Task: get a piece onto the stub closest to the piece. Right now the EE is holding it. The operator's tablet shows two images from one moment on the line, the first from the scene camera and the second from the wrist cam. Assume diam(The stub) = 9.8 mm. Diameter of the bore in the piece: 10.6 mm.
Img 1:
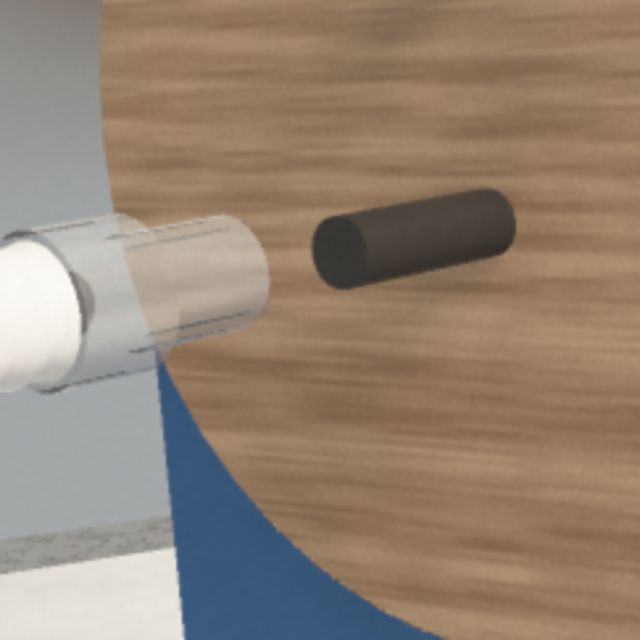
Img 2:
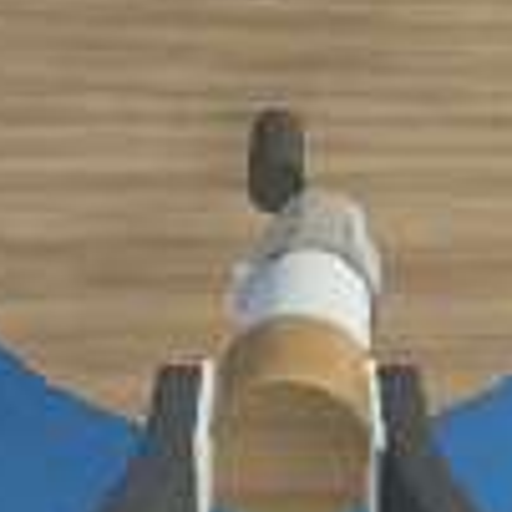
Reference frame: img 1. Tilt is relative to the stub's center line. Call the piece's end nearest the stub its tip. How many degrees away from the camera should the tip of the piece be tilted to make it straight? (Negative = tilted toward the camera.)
4°

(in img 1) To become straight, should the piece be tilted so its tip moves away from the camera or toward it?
It should be tilted so its tip moves away from the camera.

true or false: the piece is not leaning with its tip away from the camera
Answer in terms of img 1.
true

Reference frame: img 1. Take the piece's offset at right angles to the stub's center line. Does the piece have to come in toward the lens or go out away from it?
out

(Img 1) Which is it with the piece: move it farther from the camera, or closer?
Move it farther from the camera, 7 mm.
